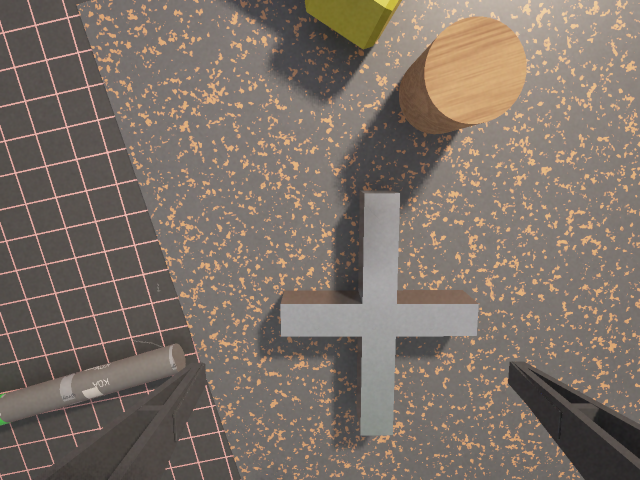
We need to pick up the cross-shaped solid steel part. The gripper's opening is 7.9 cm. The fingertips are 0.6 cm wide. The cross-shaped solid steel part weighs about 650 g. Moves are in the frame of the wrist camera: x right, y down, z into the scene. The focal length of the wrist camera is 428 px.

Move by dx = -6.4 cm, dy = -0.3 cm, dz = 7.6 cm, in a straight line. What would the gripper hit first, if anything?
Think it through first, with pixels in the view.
Path of the gripper's tip: (357, 372) to (196, 312)
Height above the table: 12.3 cm to 4.7 cm
Nothing is in the way.
Answer: Nothing

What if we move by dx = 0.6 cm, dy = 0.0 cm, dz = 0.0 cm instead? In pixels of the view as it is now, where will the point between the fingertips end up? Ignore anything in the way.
(380, 372)

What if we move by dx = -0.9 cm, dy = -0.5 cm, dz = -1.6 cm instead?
(322, 370)

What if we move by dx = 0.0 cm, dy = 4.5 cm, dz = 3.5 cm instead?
(348, 471)

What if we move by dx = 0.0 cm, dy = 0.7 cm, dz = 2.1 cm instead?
(351, 375)

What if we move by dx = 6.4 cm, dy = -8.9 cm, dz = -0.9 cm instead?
(626, 11)
